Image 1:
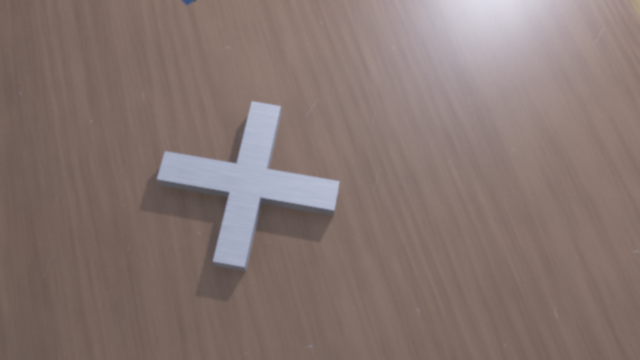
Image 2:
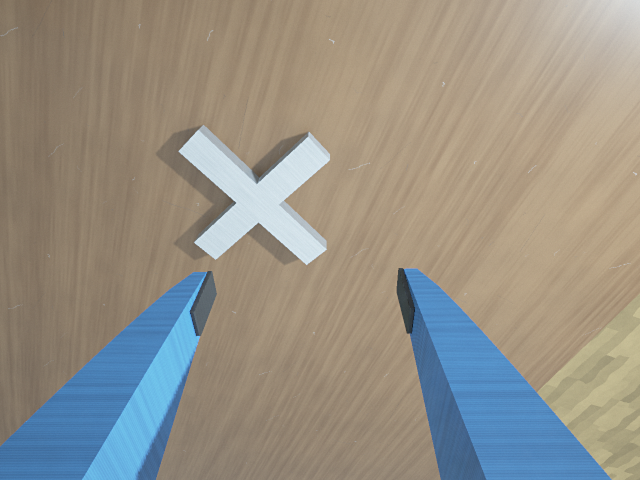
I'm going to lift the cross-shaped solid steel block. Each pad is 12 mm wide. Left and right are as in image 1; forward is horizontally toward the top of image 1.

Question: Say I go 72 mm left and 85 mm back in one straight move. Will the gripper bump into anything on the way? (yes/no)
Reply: no
